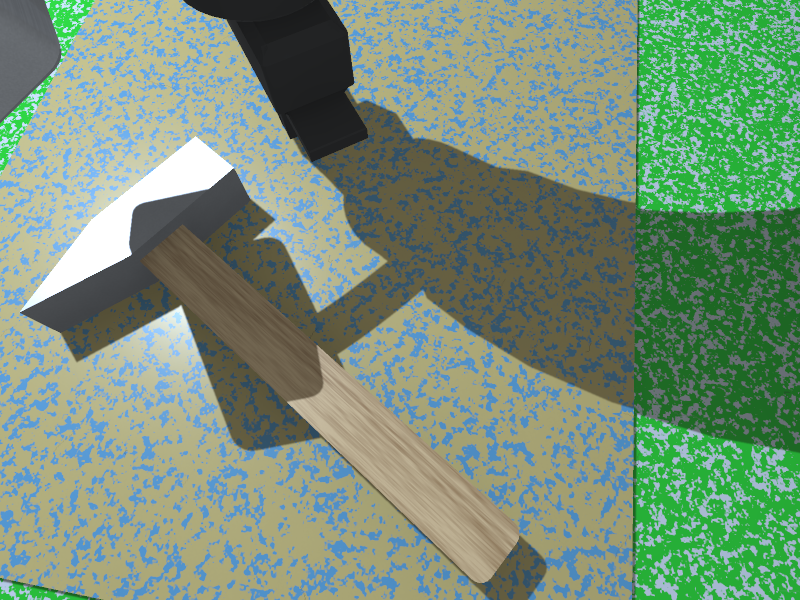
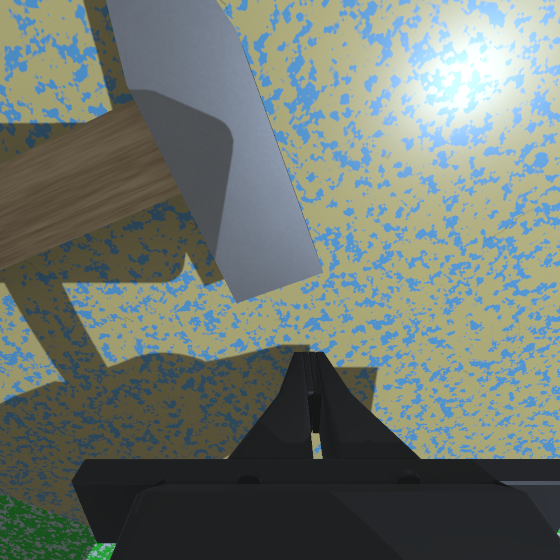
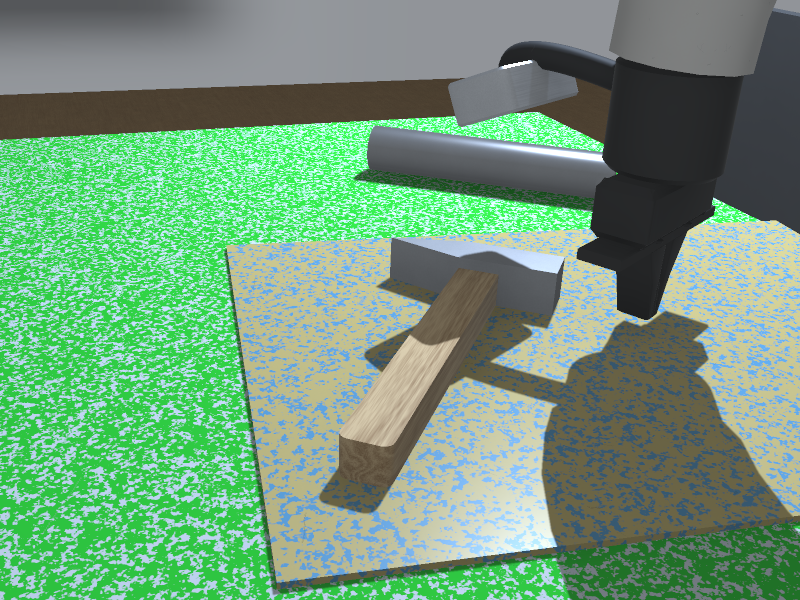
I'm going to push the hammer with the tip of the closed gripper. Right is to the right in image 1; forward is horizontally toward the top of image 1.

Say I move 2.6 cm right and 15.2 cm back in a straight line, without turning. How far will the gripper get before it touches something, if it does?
About 10.2 cm
